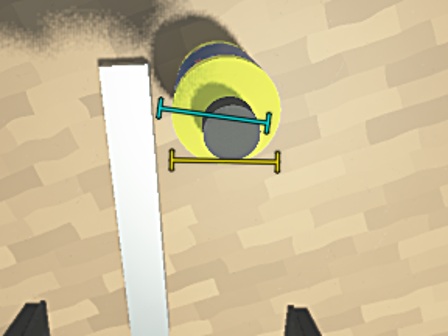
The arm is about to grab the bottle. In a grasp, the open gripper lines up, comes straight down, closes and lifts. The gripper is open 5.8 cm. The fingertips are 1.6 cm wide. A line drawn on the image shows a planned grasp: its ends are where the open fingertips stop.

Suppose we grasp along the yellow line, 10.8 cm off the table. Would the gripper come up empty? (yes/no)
yes
